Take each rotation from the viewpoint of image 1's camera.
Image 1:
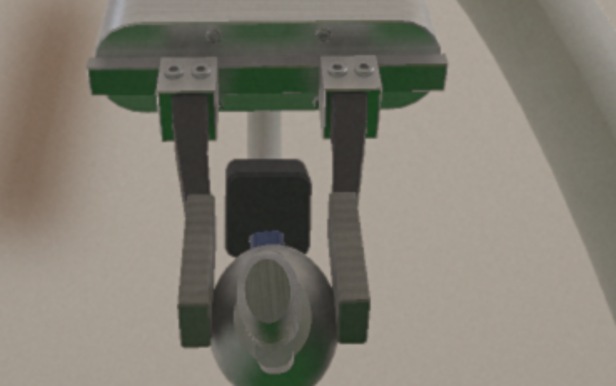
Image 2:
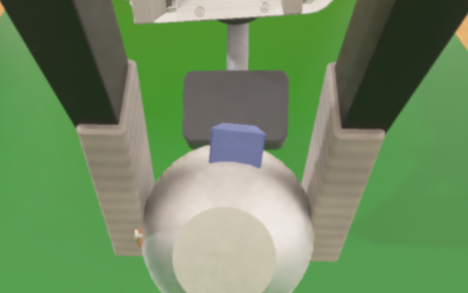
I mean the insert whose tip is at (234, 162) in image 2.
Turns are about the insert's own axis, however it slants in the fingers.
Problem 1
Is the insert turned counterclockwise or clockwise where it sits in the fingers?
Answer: Counterclockwise
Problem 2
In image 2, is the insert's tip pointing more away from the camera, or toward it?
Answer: Away
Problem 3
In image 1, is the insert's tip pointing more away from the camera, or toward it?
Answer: Toward
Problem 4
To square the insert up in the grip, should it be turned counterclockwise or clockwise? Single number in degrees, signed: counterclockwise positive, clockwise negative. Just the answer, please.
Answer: -4
